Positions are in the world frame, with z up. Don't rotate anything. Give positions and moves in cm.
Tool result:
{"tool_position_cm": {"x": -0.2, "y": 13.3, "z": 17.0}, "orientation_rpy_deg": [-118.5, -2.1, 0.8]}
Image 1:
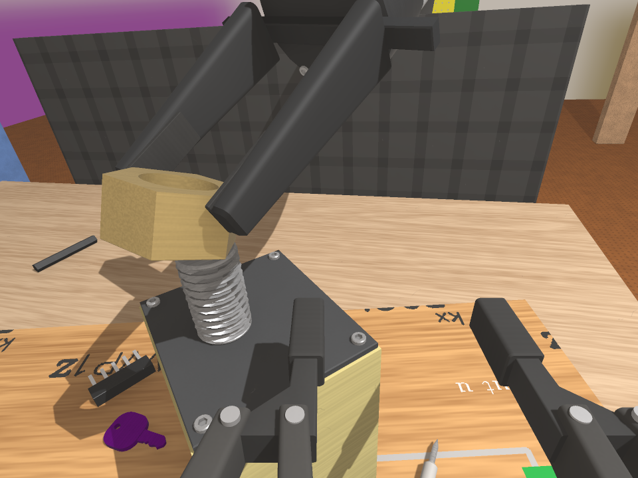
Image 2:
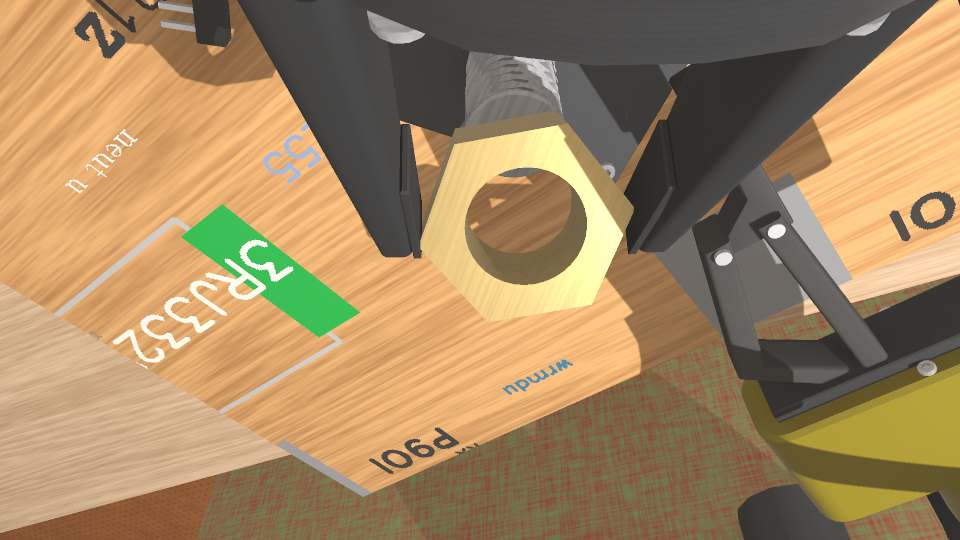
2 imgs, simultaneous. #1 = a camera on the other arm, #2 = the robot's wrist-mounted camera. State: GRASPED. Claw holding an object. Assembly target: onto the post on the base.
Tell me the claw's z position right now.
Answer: 17.0
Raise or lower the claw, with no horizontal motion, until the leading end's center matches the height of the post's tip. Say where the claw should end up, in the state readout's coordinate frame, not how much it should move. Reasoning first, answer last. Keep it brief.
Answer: Now at {"x": -0.2, "y": 13.3, "z": 17.0}
Move by {"x": 0.0, "y": 0.0, "z": -1.0}
x: -0.2 + 0.0 = -0.2
y: 13.3 + 0.0 = 13.3
z: 17.0 - 1.0 = 16.0
=> {"x": -0.2, "y": 13.3, "z": 16.0}
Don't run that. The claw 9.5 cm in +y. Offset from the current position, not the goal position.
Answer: {"x": 0.0, "y": 9.5, "z": 0.0}
